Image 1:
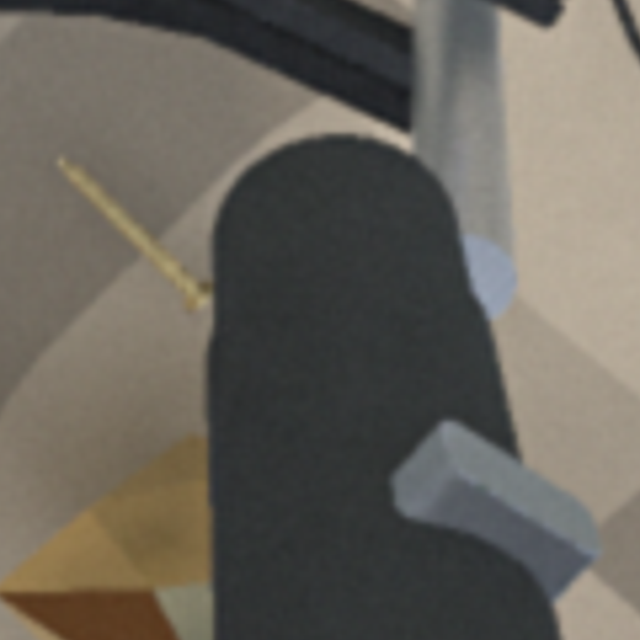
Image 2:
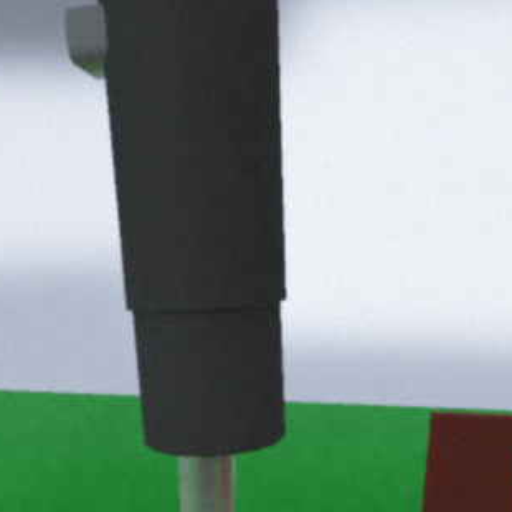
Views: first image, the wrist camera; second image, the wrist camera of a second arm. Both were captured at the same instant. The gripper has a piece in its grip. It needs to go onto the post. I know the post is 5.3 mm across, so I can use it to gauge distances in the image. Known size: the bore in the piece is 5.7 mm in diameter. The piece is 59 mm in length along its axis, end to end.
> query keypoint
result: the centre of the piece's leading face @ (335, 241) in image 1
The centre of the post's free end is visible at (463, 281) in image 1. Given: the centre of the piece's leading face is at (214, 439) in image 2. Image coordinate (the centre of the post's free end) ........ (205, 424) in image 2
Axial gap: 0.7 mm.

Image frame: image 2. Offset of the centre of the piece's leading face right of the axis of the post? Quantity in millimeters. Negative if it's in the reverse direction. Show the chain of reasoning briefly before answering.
Leading end at (214, 439), post at (205, 424)
Gap along the axis ≈ 0.7 mm
Pushed straight on, it lands at (214, 447)
Its miss has a component of 8.7 px right
Scale that way ≈ 11.13 px/mm
Offset = 8.7 / 11.13 = 0.8 mm
=> 0.8
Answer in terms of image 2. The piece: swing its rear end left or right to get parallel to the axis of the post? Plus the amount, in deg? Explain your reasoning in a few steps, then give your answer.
Leading end at (214, 439)
30 mm back along its center line: (190, 40)
If it were straight, that would be at (207, 31)
The difference has a component of 17.8 px left
At about 13.93 px/mm, that's 17.8 / 13.93 = 1.3 mm
Its rear end leans asin(1.3 / 30) = 2° that way, so its leading end points right
=> right, 2°
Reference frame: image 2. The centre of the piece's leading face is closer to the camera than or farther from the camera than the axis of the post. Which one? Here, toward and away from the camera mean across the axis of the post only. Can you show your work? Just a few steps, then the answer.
Image 2: leading end at (214, 439), post at (205, 424)
Image 1: leading end at (335, 241), post at (463, 281)
Let g be the gap along the axis, d the offset away from image 2's camera, and s the offset to the right in image 2
s ≈ 0.8 mm
In image 2 it looks -1.3 mm out along the axis: 0.96 g + 0.29 d = -1.3
In image 1 it looks -6.2 mm across the axis (right is positive): 0.85 d - 0.52 s = -6.2
Solving: g = 0.7 mm, d = -6.8 mm
=> closer
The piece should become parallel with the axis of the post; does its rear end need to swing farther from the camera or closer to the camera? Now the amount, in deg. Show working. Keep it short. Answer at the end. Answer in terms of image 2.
If it were straight, the piece would be seen about 72° from end-on
It's seen about 77° from end-on
Its rear end leans 77 - 72 = 5° farther from the camera, so its leading end points closer to the camera
=> closer, 5°
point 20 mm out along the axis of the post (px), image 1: (469, 518)
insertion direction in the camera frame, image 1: [-0.02, -0.47, 0.88]
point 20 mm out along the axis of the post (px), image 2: (200, 194)
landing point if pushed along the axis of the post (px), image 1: (336, 234)
